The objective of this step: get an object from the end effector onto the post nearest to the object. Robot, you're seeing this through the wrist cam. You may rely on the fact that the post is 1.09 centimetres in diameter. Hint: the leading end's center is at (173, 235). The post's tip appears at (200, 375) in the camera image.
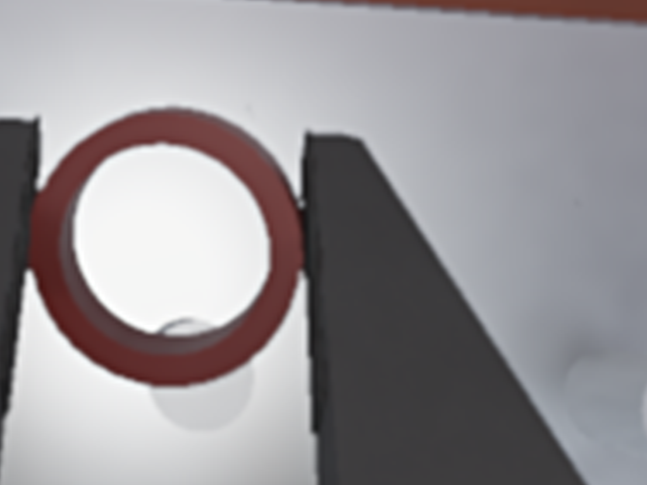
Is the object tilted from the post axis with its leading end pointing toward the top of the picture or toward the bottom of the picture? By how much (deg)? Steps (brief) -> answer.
Leading end at (173, 235)
10 mm back along its center line: (158, 255)
If it were straight, that would be at (178, 230)
The difference has a component of 24.7 px toward the bottom of the picture
At about 11.15 px/mm, that's 24.7 / 11.15 = 2.2 mm
Its tail end leans asin(2.2 / 10) = 13° that way, so its leading end points toward the top of the picture
Answer: Up, 13°
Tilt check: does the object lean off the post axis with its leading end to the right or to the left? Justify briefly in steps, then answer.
Leading end at (173, 235)
10 mm back along its center line: (158, 255)
If it were straight, that would be at (178, 230)
The difference has a component of 19.6 px to the left
At about 10.98 px/mm, that's 19.6 / 10.98 = 1.8 mm
Its tail end leans asin(1.8 / 10) = 10° that way, so its leading end points to the right
Answer: Right
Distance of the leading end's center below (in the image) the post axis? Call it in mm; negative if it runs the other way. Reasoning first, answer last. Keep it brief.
Leading end at (173, 235), post at (200, 375)
Gap along the axis ≈ 6.3 mm
Pushed straight on, it lands at (170, 238)
Its miss has a component of 137.8 px toward the top of the picture
Scale that way ≈ 10.09 px/mm
Offset = 137.8 / 10.09 = 13.7 mm
Answer: -13.7
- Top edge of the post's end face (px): (199, 320)
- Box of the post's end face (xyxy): [146, 320, 254, 432]
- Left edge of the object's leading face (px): (46, 231)
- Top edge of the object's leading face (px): (167, 105)
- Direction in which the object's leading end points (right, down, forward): [0.19, -0.01, 0.98]
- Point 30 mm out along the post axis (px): (225, 398)
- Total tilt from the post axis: 17°
